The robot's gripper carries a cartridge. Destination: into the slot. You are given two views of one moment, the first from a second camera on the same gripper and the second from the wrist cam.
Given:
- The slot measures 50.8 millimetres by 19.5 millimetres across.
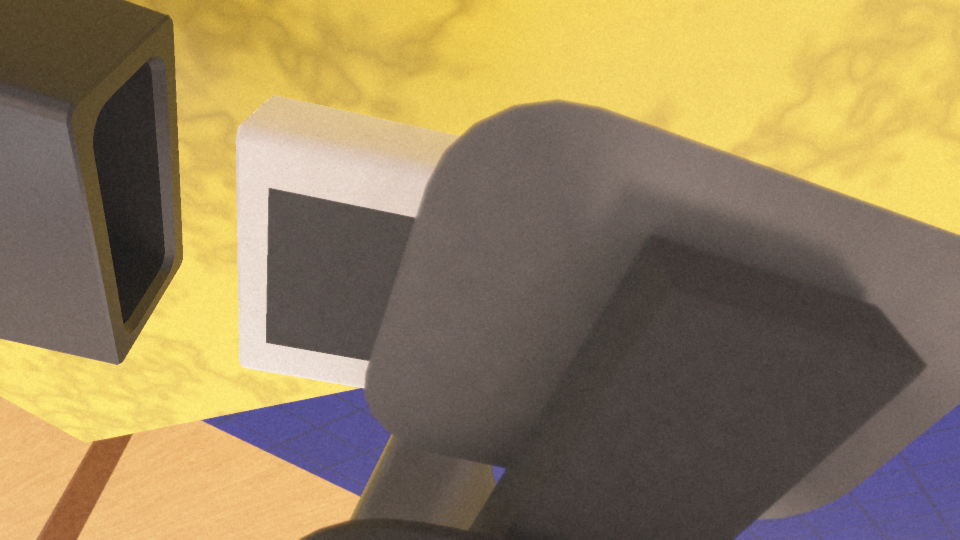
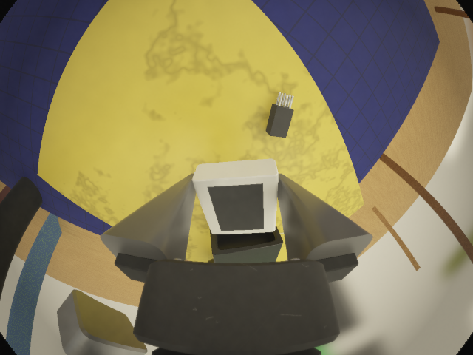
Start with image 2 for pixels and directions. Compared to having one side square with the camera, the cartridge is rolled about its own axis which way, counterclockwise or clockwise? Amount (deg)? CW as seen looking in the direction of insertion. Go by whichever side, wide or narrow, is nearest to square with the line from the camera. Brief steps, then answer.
Across its leading end, its midline runs from (213, 225) to (273, 223)
Square to the camera, that would run from (213, 228) to (272, 219)
So it's rolled about 8° clockwise
Answer: clockwise, 8°
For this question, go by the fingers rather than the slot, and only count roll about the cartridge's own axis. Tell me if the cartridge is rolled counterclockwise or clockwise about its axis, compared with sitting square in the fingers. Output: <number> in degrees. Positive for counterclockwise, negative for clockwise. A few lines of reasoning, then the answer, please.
Across its leading end, its midline runs from (213, 225) to (273, 223)
Square in the fingers, that would run from (213, 226) to (273, 221)
So it's rolled about 3° clockwise
Answer: -3
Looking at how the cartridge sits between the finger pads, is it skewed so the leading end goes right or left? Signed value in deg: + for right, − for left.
+7
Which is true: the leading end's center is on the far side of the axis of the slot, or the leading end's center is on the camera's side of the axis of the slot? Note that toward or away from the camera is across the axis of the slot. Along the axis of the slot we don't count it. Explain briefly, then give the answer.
Image 2: leading end at (243, 224), slot at (245, 235)
Image 1: leading end at (255, 239), slot at (143, 209)
Let g be the gap along the axis, d the offset away from image 2's camera, and s the offset to the right in image 2
s ≈ -2.9 mm
In image 2 it looks 8.3 mm out along the axis: 0.58 g + 0.82 d + 0.01 s = 8.3
In image 1 it looks 17.5 mm out along the axis: 0.94 g + 0.28 d + 0.18 s = 17.5
Solving: g = 20.5 mm, d = -4.3 mm
Answer: camera's side
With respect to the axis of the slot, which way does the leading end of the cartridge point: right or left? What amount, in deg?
right, 7°
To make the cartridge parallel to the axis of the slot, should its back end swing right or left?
right
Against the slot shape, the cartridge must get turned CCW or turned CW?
CCW
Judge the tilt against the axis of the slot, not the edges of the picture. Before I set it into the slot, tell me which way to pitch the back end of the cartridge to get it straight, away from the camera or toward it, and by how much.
Away from the camera by 2°
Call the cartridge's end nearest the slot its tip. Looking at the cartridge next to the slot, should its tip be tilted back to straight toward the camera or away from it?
Its tip should be tilted back toward the camera.
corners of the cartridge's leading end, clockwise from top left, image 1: (235, 128), (272, 95), (268, 315), (239, 367)
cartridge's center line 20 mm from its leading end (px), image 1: (367, 261)
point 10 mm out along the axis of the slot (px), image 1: (202, 225)
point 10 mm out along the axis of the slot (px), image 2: (246, 228)
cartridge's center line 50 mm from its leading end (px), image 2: (234, 173)
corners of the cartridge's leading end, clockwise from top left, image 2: (214, 217), (272, 215), (274, 231), (211, 233)
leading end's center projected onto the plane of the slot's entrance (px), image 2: (242, 239)
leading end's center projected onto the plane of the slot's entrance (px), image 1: (132, 205)
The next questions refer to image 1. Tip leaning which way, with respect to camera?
Away from the camera.
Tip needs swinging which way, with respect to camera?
Toward the camera.
